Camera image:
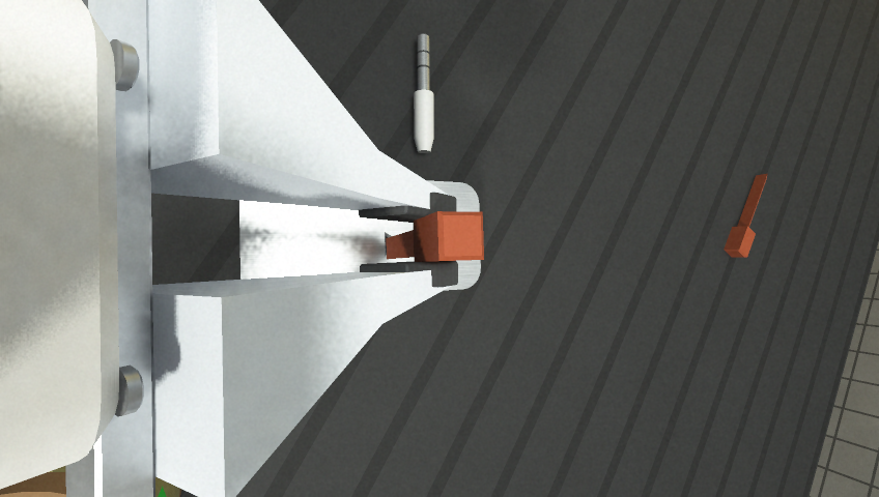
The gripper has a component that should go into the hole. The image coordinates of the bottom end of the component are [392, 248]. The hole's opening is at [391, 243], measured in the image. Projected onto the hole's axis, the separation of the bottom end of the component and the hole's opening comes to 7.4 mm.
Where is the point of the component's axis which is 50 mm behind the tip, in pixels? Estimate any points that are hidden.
[431, 241]
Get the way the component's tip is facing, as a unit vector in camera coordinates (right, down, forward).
[-0.33, 0.04, 0.94]
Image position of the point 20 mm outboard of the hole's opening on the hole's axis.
[407, 242]
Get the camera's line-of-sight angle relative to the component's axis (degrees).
13 degrees
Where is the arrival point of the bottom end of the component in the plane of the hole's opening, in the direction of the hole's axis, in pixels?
[386, 249]
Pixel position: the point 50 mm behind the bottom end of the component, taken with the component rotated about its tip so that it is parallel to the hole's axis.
[444, 245]
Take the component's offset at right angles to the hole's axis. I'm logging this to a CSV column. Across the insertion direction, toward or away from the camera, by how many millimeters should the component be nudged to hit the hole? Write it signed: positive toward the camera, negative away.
-2.2
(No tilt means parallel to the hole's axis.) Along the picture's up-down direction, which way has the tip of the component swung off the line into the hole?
Downward
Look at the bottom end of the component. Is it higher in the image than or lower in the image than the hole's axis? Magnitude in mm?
lower, 2.0 mm
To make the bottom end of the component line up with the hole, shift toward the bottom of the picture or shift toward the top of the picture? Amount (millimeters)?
up, 2.0 mm
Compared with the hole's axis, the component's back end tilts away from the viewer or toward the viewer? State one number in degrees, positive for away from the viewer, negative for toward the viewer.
-5
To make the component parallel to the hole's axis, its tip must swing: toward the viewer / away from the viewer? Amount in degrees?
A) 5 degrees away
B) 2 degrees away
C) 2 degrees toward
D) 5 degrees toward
D
